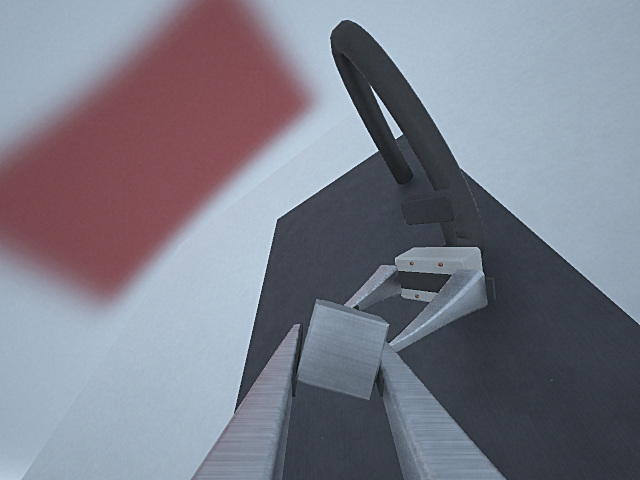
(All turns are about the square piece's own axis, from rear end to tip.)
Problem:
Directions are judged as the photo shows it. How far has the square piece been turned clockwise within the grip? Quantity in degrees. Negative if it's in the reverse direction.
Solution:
15
